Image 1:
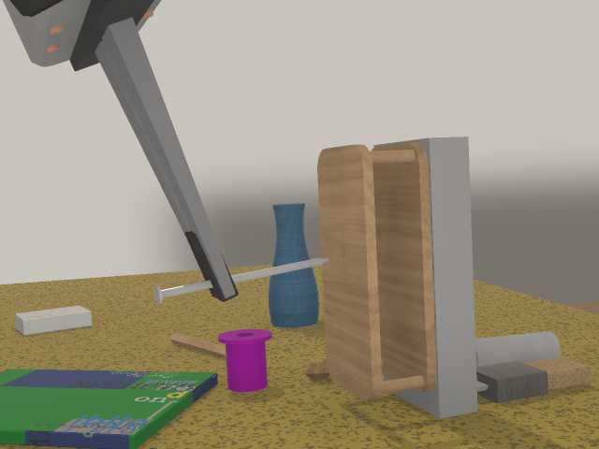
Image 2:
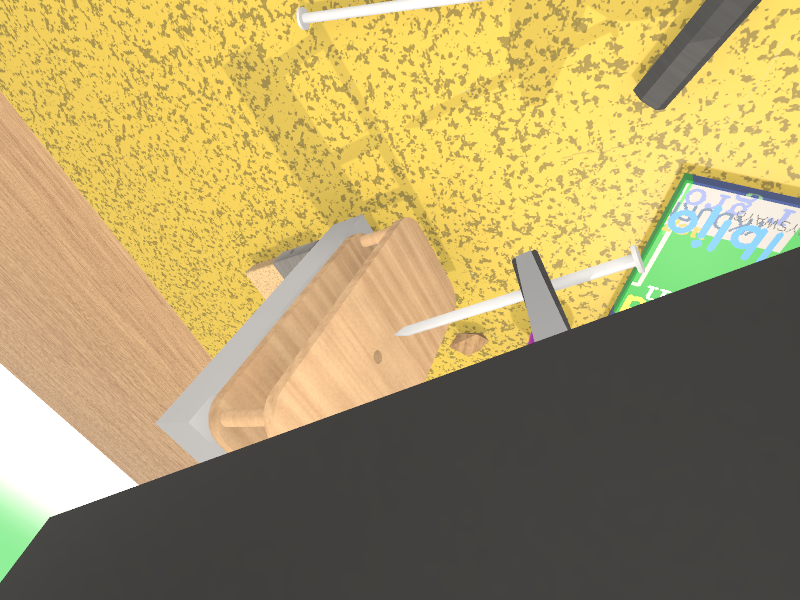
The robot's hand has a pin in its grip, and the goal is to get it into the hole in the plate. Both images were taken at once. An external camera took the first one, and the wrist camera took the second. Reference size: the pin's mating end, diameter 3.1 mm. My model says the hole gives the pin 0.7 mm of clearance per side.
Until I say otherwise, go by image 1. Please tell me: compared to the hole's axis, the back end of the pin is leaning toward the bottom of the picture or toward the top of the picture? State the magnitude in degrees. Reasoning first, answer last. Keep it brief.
Tip at (329, 259)
50 mm back along its center line: (215, 283)
If it were straight, that would be at (211, 270)
The difference has a component of 12.9 px toward the bottom of the picture
At about 2.58 px/mm, that's 12.9 / 2.58 = 5.0 mm
Its back end leans asin(5.0 / 50) = 6° that way, so its tip points toward the top of the picture
Answer: down, 6 degrees
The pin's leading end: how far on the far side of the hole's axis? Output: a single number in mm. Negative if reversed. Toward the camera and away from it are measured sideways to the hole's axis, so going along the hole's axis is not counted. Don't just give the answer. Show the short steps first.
Image 1: tip at (329, 259), hole at (343, 250)
Image 2: tip at (394, 334), hole at (377, 356)
Let g be the gap along the axis, d the offset away from image 1's camera, and s the offset downward in image 1
s ≈ 3.2 mm
In image 1 it looks 6.3 mm out along the axis: 0.92 g + 0.4 d = 6.3
In image 2 it looks -6.3 mm across the axis (down is positive): 0.68 d - 0.74 s = -6.3
Solving: g = 9.4 mm, d = -5.8 mm
Answer: -5.8
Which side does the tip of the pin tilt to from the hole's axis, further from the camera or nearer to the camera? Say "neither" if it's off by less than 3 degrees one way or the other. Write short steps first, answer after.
If it were straight, the pin would be seen about 68° from end-on
It's seen about 64° from end-on
Its back end leans 68 - 64 = 4° nearer to the camera, so its tip points further from the camera
Answer: further
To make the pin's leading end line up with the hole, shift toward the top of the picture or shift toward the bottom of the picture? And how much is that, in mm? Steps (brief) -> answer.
Tip at (329, 259), hole at (343, 250)
Gap along the axis ≈ 9.4 mm
Pushed straight in, it lands at (349, 257)
Its miss has a component of 7.6 px toward the bottom of the picture
Scale that way ≈ 2.37 px/mm
Offset = 7.6 / 2.37 = 3.2 mm
Answer: up, 3.2 mm
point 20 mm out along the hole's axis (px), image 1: (299, 254)
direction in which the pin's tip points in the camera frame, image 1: [0.90, -0.16, 0.42]
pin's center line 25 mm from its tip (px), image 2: (462, 313)
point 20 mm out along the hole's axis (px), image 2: (428, 350)
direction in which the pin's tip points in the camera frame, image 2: [-0.79, 0.29, 0.54]
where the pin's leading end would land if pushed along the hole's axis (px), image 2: (371, 338)
